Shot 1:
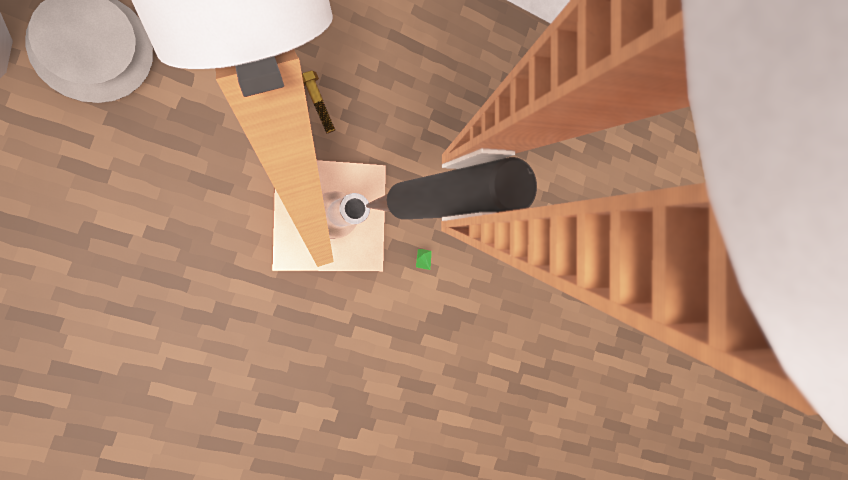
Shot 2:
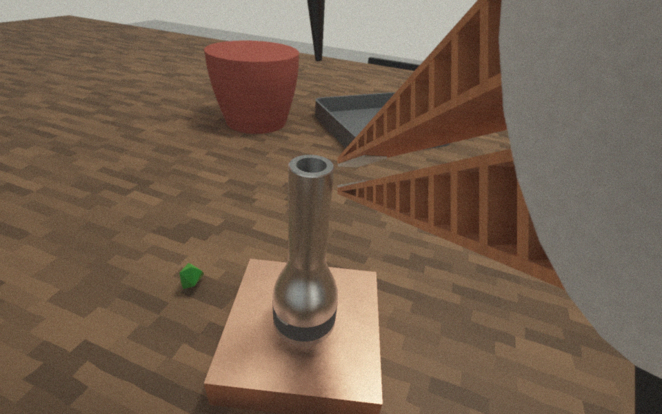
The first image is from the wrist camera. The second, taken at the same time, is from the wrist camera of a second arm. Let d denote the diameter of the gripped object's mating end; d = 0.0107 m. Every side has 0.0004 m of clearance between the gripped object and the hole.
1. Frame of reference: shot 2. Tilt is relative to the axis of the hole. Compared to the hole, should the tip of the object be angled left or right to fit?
Left.

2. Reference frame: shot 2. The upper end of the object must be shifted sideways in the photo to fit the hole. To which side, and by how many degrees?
Right, 6°

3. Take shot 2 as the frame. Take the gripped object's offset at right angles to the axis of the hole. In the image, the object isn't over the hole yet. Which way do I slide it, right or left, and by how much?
Left, 0.8 mm

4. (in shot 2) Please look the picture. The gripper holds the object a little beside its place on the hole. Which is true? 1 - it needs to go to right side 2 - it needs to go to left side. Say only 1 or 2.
2
